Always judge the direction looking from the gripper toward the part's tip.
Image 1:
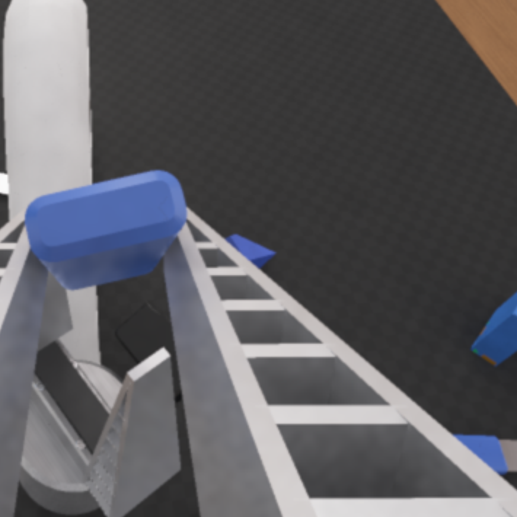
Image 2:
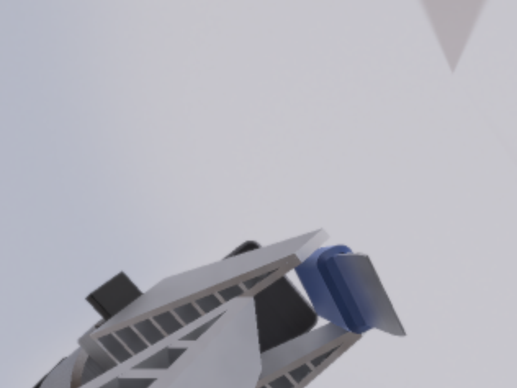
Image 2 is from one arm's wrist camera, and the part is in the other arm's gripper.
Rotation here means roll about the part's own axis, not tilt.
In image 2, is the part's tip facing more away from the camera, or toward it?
toward
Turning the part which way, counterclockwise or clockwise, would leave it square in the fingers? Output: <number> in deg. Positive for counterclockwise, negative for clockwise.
-13
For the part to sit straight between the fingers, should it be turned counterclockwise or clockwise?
clockwise
